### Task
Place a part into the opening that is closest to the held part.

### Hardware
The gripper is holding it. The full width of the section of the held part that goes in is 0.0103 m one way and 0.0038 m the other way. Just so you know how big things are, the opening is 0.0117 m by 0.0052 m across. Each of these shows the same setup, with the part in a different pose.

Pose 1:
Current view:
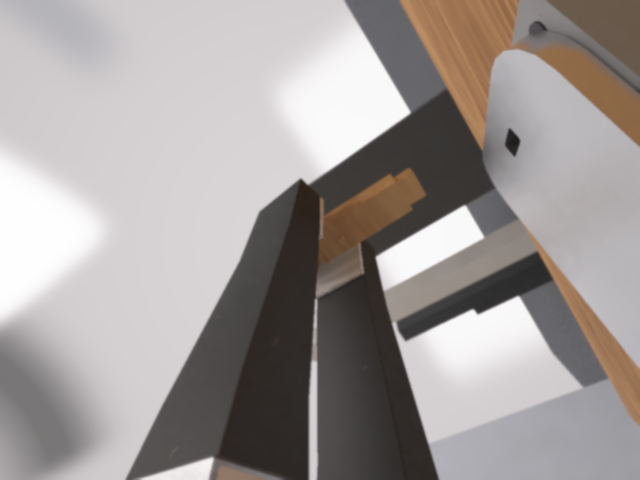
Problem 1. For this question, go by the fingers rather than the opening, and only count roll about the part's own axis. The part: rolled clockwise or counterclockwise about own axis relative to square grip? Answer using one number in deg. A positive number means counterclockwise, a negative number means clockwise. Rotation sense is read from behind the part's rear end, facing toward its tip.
1

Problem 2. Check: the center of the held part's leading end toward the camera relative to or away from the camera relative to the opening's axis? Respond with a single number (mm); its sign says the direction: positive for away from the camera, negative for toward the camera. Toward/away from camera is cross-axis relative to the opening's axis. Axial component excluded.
1.6

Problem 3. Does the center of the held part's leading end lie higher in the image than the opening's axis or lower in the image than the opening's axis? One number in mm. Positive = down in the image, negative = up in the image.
-5.1
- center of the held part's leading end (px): [417, 181]
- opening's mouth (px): [512, 143]

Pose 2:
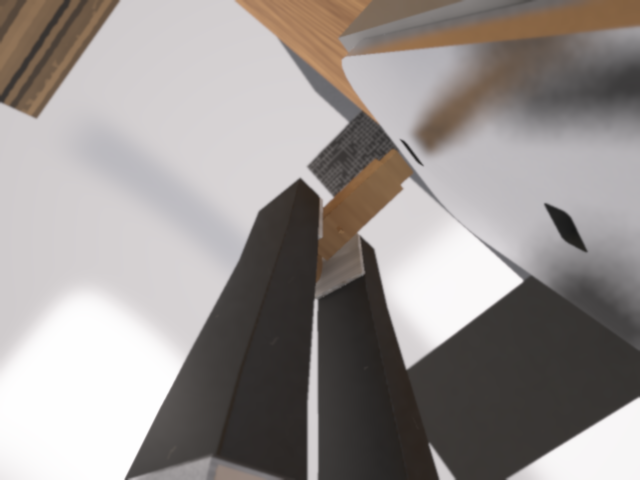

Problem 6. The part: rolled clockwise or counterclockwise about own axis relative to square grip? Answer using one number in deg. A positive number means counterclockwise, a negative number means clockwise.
0

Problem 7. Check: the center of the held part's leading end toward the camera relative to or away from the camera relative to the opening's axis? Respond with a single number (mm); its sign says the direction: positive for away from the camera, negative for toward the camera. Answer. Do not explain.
0.0

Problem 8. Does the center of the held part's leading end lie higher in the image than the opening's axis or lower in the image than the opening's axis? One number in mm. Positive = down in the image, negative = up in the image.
0.0
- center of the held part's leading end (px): [403, 160]
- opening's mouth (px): [411, 152]

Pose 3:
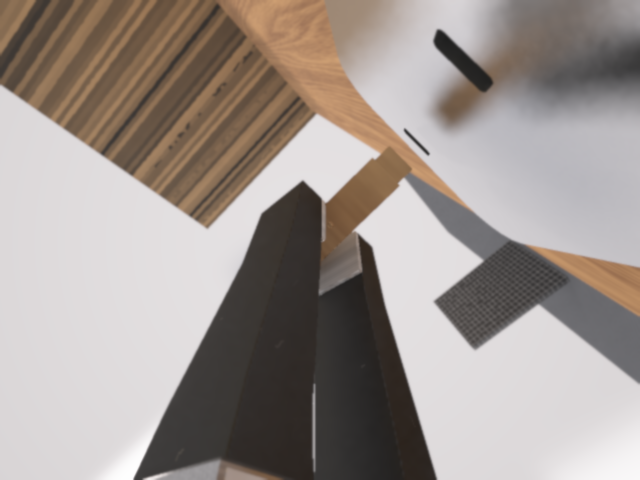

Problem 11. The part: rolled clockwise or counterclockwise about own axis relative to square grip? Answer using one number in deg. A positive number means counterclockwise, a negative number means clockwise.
31

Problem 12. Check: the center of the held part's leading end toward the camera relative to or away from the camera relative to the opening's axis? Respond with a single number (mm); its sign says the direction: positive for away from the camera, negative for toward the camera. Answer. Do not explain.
-5.6
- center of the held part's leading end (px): [401, 157]
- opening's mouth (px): [416, 142]

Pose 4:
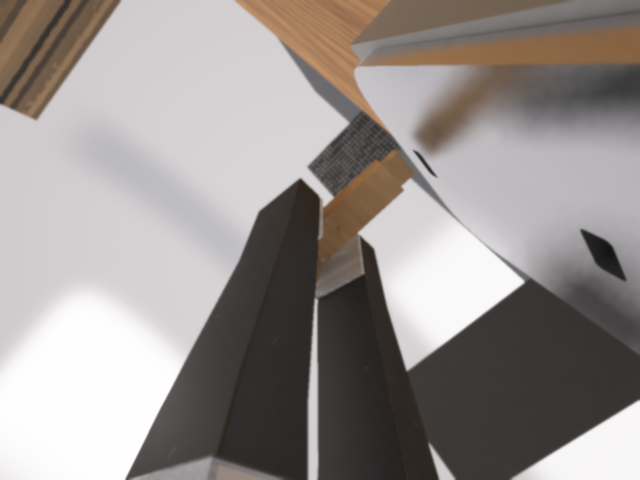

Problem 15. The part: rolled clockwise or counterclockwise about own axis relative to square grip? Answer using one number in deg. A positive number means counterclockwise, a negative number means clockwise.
2

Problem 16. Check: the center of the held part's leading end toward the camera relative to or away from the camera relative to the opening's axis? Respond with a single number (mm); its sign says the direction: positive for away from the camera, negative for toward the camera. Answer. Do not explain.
2.6

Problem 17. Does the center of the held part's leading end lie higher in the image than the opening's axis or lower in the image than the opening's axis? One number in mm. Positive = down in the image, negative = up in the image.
-4.9
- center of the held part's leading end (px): [404, 161]
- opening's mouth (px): [425, 163]

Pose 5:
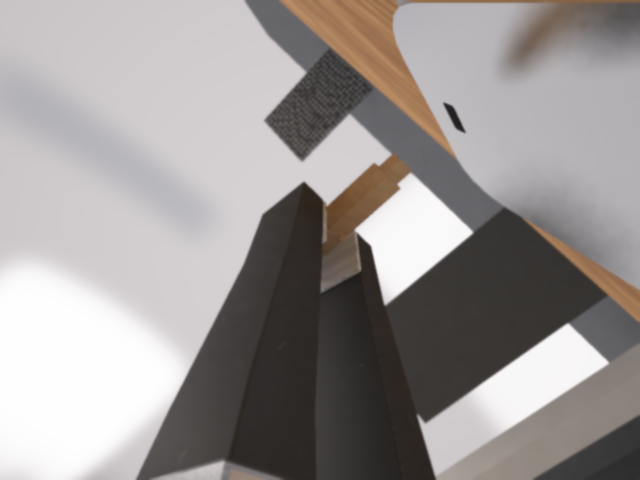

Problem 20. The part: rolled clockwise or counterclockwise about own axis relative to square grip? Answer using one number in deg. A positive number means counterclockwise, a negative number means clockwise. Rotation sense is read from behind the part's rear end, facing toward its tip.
-31

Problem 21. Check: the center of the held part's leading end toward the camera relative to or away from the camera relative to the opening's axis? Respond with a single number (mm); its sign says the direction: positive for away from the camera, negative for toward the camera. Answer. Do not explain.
-2.4

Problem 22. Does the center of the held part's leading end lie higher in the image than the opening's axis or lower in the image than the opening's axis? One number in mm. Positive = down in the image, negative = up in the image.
-0.9
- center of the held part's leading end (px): [403, 162]
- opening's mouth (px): [454, 118]

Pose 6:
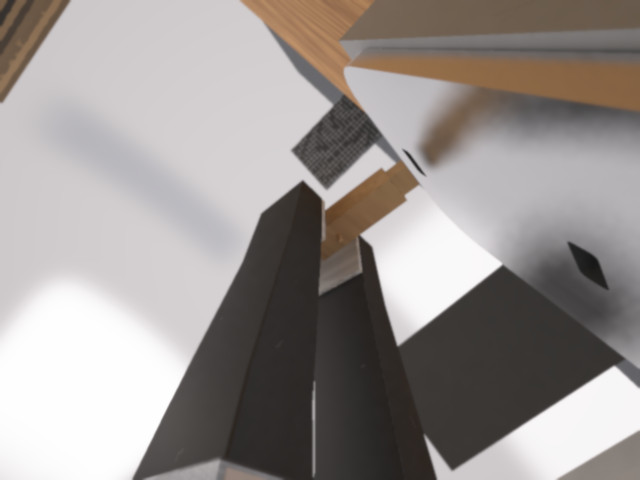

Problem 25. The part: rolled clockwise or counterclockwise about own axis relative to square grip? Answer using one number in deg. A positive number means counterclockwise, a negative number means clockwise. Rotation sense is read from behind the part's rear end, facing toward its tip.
-13

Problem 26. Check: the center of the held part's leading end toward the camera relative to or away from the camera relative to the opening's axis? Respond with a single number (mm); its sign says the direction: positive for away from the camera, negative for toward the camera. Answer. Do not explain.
-1.6

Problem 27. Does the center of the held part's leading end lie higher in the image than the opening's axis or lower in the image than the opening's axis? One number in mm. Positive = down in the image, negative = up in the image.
1.4
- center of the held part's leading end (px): [410, 172]
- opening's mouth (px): [414, 162]

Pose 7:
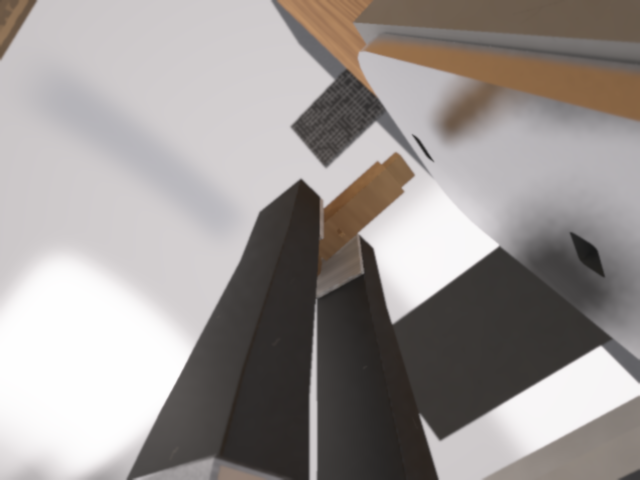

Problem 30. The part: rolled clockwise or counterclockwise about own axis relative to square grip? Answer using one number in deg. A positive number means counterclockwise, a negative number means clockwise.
-7

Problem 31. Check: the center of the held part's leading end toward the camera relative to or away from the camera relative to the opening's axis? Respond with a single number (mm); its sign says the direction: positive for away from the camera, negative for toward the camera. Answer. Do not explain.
0.0

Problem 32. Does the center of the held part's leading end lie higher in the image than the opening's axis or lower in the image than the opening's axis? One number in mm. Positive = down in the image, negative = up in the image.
0.0
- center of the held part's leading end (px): [405, 163]
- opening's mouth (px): [423, 148]

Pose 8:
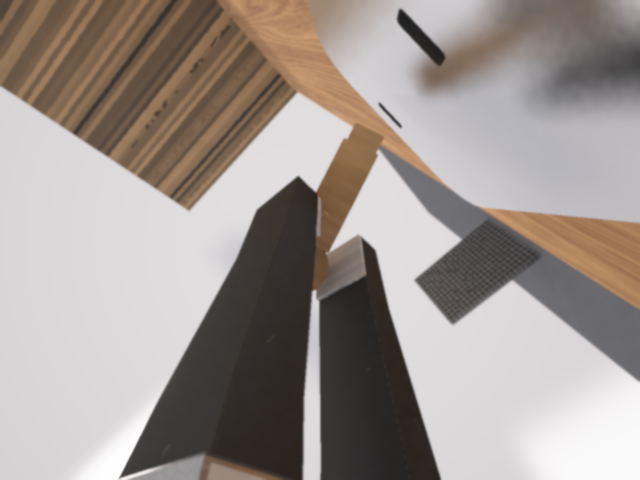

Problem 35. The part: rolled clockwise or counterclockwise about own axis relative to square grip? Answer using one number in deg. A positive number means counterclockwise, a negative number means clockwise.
30

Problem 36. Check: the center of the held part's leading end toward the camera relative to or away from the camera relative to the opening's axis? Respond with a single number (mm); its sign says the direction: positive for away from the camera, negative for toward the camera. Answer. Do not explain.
-11.1

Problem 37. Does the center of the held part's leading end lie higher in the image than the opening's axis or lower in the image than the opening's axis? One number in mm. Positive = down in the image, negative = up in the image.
-1.2
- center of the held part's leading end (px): [369, 130]
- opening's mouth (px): [390, 115]
